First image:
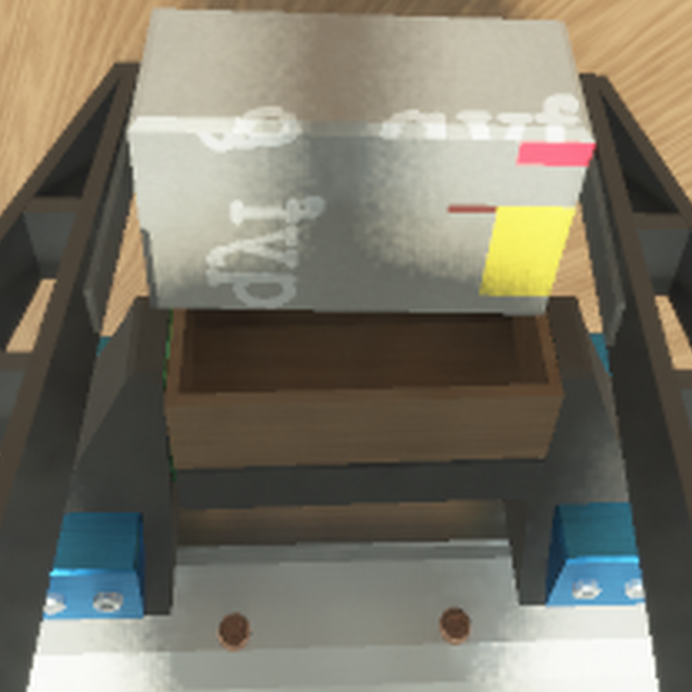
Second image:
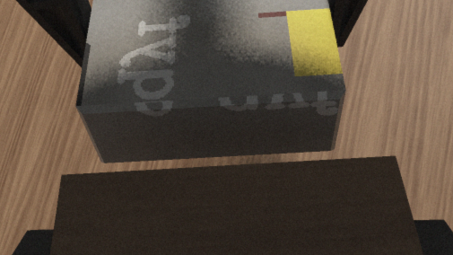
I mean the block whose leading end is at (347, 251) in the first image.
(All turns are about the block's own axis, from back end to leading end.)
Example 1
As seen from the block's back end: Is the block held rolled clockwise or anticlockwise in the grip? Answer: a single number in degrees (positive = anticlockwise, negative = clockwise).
2
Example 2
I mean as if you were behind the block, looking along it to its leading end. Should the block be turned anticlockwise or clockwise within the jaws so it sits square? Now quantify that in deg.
clockwise, 2°
